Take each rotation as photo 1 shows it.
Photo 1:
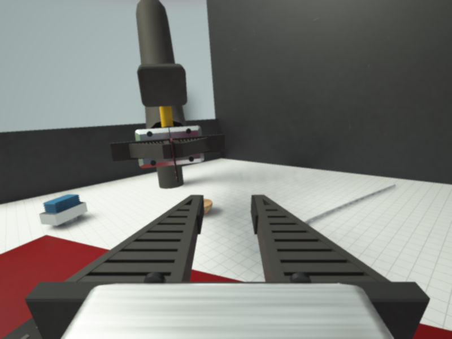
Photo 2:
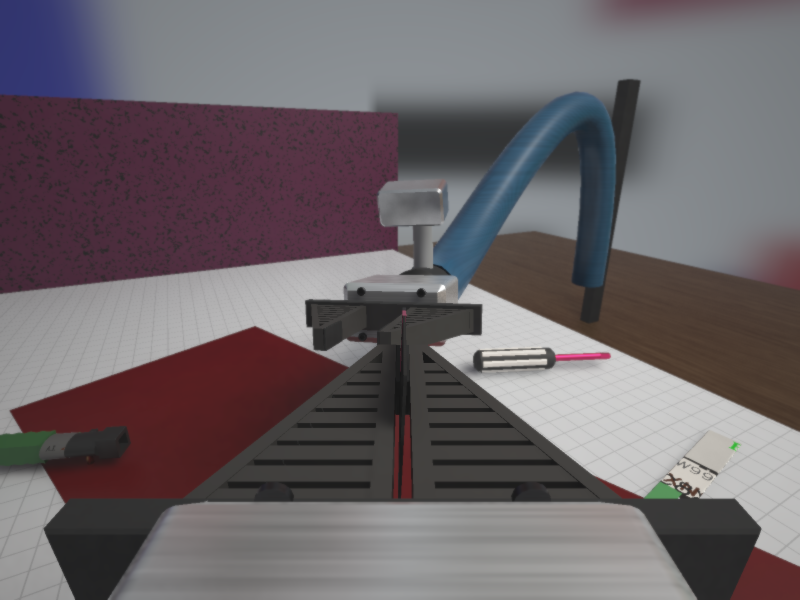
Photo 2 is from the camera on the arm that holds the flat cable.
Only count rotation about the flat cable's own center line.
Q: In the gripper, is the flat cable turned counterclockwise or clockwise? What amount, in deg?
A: 3° counterclockwise
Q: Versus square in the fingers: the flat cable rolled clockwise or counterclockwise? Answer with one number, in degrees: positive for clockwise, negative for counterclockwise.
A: -3
